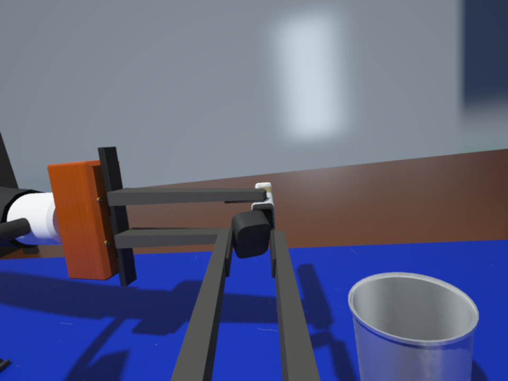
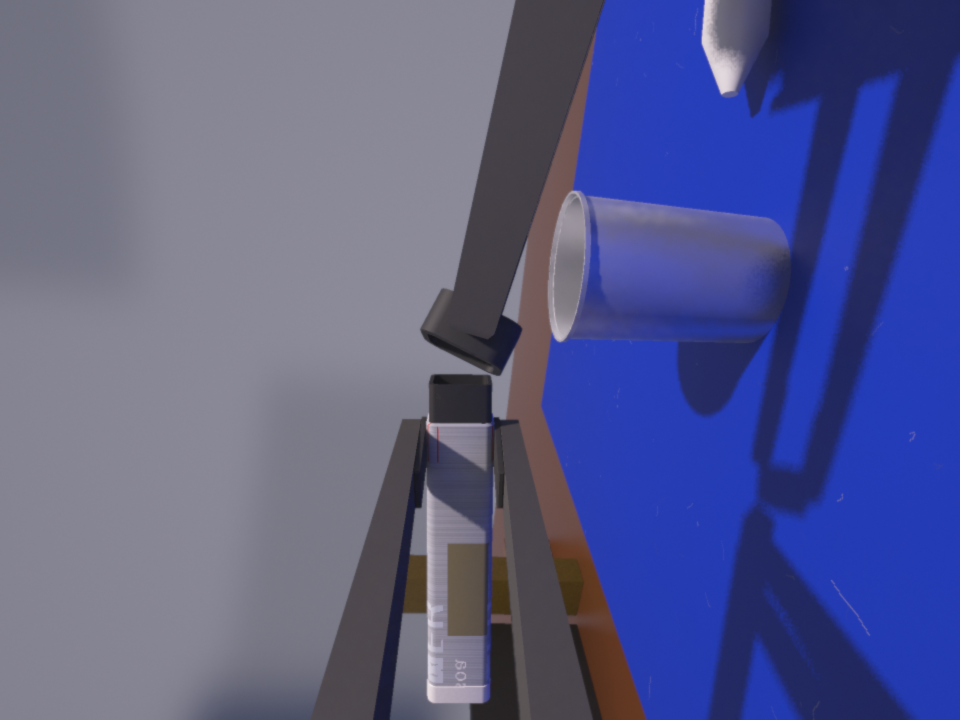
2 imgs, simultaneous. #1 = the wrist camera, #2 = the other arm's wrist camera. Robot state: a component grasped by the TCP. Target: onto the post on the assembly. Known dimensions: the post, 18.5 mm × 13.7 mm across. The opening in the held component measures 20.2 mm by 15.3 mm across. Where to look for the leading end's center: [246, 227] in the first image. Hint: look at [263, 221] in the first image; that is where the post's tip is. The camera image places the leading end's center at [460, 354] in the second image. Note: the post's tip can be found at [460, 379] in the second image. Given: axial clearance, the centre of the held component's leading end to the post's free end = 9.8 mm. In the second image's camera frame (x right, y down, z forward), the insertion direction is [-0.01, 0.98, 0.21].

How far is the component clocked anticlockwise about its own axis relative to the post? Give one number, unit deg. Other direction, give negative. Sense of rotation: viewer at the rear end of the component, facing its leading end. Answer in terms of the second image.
-6

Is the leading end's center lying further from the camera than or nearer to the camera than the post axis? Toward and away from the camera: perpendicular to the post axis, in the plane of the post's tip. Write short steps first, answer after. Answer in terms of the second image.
The second image: leading end at [460, 354], post at [460, 379]
The first image: leading end at [246, 227], post at [263, 221]
Let g be the gap along the axis, d the offset away from the second image's camera, and s the offset to the right in the second image
s ≈ 0.0 mm
In the second image it looks 7.1 mm out along the axis: 0.97 g + 0.24 d = 7.1
In the first image it looks -10.1 mm across the axis (right is positive): 0.99 d + 0.11 s = -10.1
Solving: g = 9.8 mm, d = -10.2 mm
Final answer: Nearer

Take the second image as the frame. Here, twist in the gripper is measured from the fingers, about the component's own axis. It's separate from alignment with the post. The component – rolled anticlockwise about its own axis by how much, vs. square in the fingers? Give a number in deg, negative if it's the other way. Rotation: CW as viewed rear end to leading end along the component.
-4

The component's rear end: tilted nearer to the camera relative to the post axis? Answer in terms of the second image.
No
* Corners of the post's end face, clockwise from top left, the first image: [251, 208], [273, 206], [275, 234], [254, 236]
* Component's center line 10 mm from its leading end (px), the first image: [252, 238]
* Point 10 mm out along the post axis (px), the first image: [263, 226]
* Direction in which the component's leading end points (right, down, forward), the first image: [-0.33, -0.55, 0.77]
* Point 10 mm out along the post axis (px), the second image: [460, 346]
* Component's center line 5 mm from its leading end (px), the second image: [468, 338]
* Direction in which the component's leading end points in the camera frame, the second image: [-0.45, 0.88, -0.15]
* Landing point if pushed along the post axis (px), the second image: [460, 388]
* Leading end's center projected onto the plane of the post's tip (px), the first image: [247, 222]
